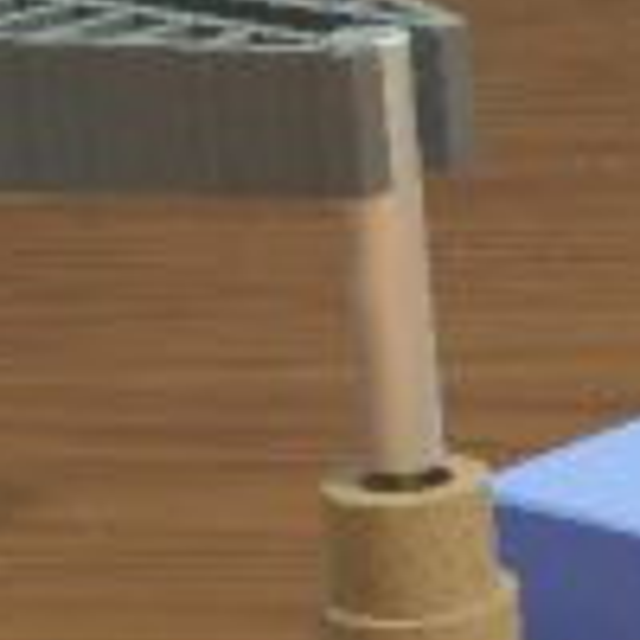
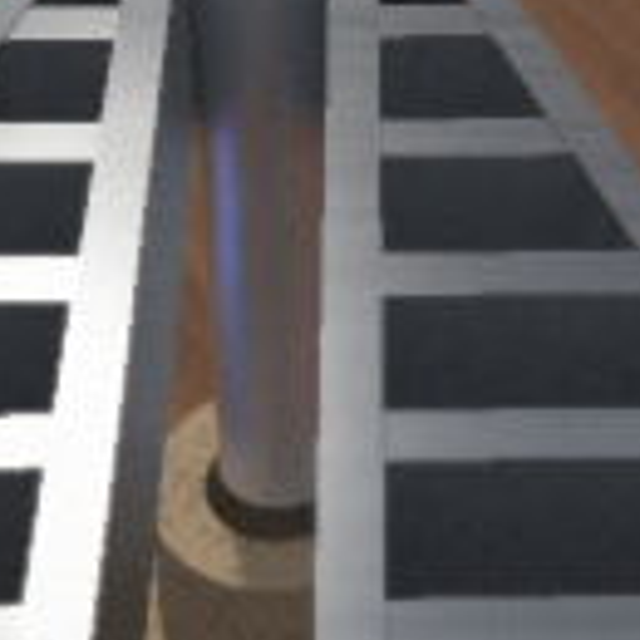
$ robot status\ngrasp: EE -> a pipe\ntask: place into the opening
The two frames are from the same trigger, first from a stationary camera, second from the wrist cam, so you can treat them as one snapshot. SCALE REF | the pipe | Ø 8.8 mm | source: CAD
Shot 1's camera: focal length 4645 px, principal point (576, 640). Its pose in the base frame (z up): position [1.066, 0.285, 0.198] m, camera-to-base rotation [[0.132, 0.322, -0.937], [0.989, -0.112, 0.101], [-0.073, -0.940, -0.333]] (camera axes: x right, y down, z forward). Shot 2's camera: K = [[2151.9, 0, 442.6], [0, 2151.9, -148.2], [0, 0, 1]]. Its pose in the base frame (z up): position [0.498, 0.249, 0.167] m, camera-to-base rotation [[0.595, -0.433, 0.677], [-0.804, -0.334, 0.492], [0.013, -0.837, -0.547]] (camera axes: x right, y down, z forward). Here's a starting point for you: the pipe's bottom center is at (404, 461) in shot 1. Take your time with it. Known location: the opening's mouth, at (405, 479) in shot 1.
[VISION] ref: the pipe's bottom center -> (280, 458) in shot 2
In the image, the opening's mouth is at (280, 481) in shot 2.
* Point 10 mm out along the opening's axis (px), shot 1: (397, 392)
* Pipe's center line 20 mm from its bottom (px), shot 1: (389, 286)
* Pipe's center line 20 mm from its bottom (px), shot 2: (271, 253)
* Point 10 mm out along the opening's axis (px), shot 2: (275, 384)
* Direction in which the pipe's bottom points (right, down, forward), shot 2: [-0.01, 0.84, 0.55]
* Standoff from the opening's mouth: 2.1 mm
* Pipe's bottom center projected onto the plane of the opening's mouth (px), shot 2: (281, 479)
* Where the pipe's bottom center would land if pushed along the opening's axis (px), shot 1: (406, 479)
